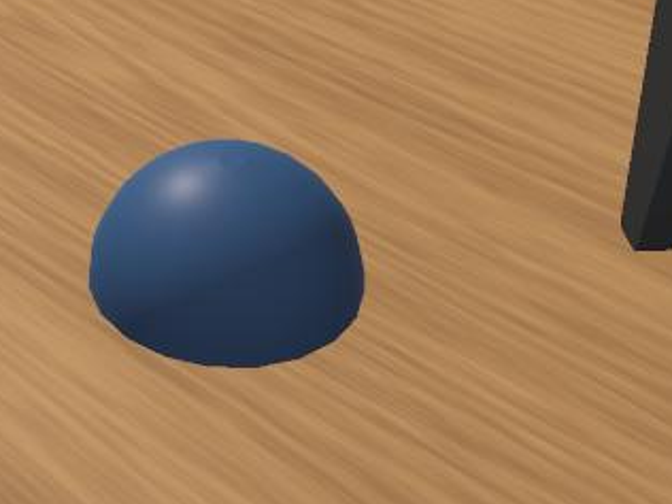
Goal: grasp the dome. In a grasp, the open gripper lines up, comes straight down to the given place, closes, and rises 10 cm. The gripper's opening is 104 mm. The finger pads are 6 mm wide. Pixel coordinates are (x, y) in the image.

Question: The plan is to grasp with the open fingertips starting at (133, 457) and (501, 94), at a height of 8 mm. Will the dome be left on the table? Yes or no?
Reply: Yes
